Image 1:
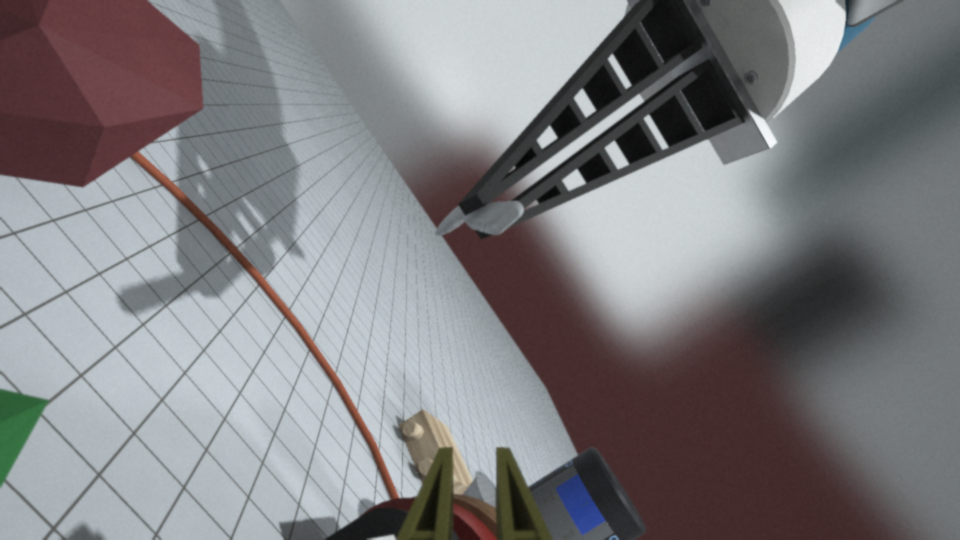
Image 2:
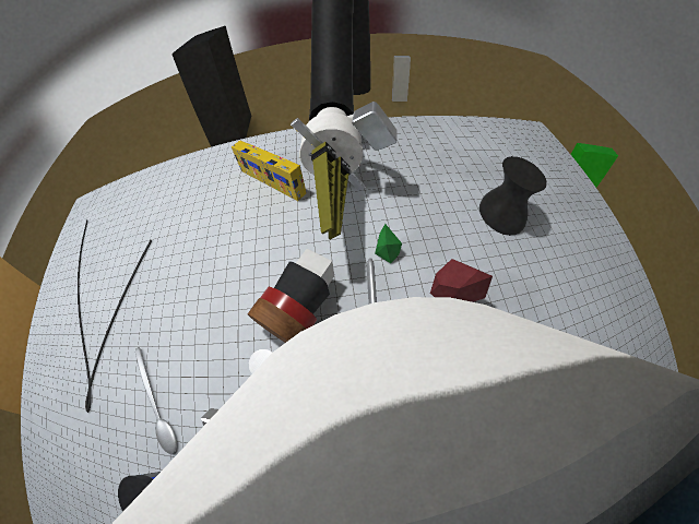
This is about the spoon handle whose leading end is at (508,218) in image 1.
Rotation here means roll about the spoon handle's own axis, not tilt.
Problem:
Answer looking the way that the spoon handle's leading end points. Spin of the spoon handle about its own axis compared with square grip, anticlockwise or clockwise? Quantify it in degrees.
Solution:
Clockwise, 7°
